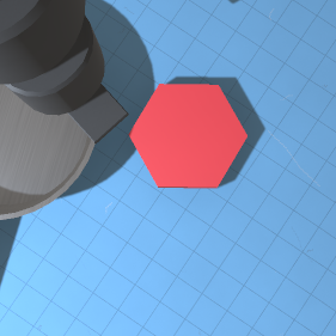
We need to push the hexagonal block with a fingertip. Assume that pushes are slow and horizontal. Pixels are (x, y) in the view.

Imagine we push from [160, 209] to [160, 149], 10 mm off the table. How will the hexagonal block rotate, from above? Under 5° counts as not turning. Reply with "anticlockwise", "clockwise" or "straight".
clockwise
